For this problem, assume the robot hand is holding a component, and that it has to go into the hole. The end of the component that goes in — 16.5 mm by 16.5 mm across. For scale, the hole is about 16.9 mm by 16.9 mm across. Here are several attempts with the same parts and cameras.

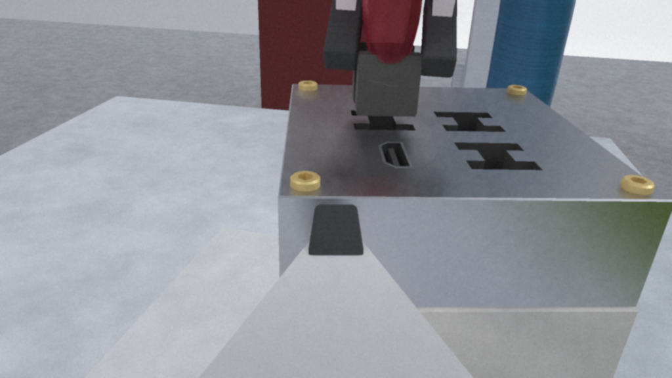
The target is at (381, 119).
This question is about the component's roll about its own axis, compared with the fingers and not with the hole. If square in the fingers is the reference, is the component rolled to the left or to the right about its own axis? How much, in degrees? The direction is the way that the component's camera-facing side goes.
Right, 9°
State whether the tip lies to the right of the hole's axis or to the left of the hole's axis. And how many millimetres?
0.0 mm
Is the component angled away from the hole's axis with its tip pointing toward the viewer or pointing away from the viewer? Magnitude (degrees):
0°
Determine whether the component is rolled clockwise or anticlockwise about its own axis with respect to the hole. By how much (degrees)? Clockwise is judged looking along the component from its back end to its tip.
0°
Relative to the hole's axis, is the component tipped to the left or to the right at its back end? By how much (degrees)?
0°
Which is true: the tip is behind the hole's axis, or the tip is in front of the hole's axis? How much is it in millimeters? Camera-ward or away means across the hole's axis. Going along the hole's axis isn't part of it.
0.0 mm
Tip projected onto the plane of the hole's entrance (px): (381, 119)
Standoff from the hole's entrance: 3.8 mm

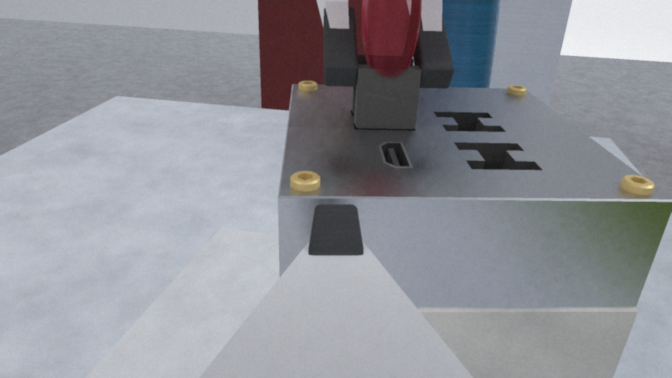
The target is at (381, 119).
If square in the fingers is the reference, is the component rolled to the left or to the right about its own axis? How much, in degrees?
0°
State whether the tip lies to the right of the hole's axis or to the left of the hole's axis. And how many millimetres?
0.0 mm
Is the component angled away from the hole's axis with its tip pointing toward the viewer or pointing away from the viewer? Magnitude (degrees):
0°
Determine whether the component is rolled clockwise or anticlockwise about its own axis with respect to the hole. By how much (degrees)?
0°
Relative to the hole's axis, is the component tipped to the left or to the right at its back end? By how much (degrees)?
0°
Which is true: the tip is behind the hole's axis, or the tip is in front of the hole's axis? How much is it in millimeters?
0.0 mm
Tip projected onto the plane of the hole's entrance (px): (381, 119)
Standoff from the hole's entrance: 0.1 mm

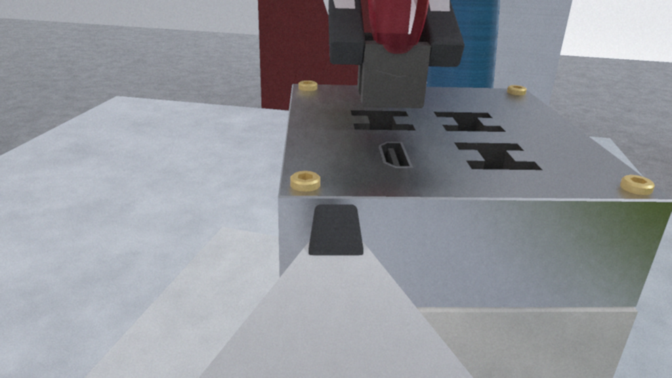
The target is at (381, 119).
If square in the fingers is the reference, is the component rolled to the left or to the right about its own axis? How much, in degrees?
0°
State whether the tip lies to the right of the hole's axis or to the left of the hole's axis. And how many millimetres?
Right, 1.6 mm
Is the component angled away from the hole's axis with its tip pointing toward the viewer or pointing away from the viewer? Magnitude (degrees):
0°
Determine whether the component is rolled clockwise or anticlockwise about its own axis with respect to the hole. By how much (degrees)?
0°
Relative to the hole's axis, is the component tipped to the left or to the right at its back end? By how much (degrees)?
0°
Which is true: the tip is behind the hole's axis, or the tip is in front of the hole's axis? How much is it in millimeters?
In front, 1.6 mm
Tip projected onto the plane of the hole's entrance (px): (386, 122)
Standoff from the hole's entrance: 6.8 mm

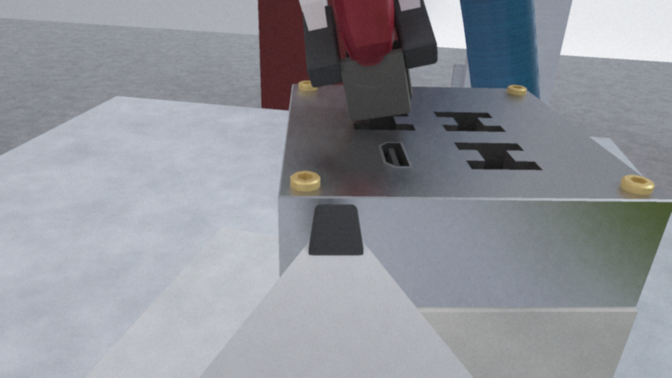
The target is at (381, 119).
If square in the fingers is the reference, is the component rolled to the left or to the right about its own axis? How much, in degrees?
Left, 9°
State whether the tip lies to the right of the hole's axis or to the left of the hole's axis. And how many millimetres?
Right, 0.1 mm
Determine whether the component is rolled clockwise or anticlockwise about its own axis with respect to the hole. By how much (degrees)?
Clockwise, 12°
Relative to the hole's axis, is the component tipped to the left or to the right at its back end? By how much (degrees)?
Left, 14°
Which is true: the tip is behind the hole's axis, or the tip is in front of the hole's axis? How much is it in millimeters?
0.0 mm
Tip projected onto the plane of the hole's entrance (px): (382, 119)
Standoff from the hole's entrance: 3.6 mm

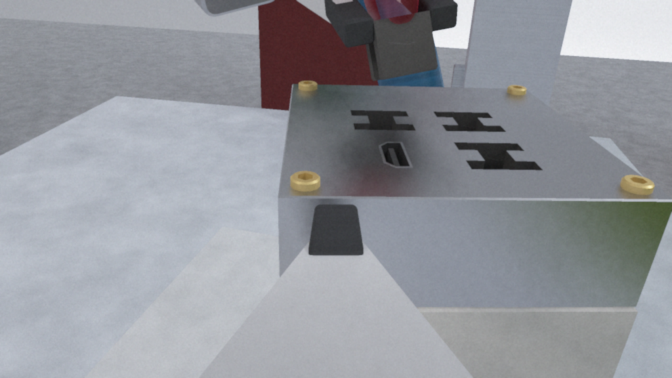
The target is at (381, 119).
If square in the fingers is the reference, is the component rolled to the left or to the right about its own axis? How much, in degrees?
Left, 2°
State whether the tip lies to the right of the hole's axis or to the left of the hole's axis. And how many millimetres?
Right, 5.3 mm
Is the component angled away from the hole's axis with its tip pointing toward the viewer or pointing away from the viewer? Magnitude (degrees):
Toward, 13°
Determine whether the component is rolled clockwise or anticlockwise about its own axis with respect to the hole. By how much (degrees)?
Anticlockwise, 7°
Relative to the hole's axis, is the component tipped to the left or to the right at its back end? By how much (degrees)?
Left, 14°
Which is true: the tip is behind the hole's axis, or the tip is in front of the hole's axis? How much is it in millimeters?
Behind, 14.6 mm
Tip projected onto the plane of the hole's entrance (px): (400, 106)
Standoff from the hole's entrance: 9.7 mm

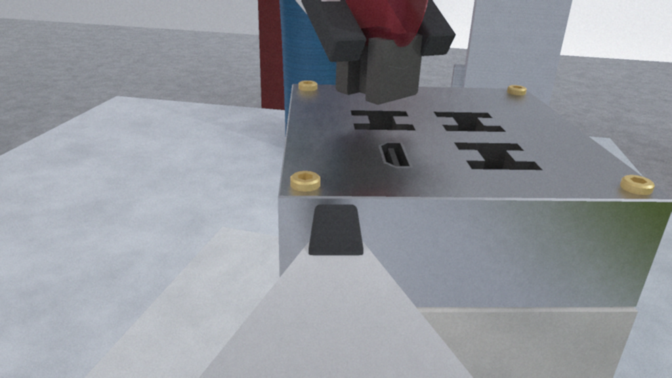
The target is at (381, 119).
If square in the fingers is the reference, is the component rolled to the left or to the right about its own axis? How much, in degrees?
Right, 20°
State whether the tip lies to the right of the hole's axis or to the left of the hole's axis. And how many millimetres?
Left, 2.0 mm
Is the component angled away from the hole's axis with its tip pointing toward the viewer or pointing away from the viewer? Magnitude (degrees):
0°
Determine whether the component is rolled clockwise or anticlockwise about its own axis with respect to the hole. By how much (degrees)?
Anticlockwise, 40°
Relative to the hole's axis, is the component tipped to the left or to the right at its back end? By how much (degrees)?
0°
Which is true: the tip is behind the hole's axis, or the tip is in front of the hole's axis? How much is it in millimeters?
Behind, 0.4 mm
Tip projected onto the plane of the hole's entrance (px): (374, 118)
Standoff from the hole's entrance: 7.6 mm

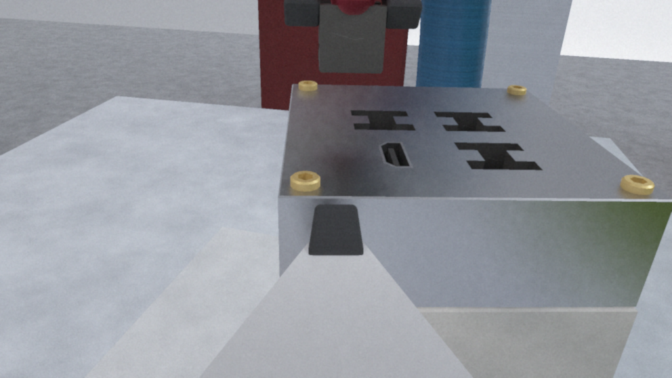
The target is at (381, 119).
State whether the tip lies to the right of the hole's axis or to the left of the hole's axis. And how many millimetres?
Left, 10.1 mm
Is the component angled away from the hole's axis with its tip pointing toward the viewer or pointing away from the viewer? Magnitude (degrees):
Toward, 2°
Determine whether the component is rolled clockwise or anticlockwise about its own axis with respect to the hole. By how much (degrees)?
0°
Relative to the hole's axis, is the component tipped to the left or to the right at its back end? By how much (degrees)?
0°
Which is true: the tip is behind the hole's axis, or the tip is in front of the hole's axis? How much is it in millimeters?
In front, 2.1 mm
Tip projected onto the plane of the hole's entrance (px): (346, 120)
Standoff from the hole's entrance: 15.3 mm

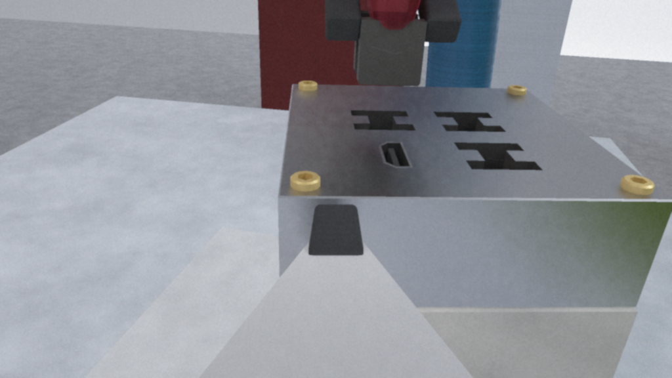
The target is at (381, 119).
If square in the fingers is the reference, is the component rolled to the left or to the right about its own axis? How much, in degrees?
0°
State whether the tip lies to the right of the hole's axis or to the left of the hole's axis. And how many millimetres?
0.0 mm
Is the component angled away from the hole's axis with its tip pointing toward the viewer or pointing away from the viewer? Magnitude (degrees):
0°
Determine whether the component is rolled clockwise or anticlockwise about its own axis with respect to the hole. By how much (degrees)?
0°
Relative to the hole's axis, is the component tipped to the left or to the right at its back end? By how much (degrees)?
0°
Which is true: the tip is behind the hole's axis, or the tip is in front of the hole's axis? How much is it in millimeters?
0.0 mm
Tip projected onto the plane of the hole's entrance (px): (381, 119)
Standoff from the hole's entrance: 12.3 mm
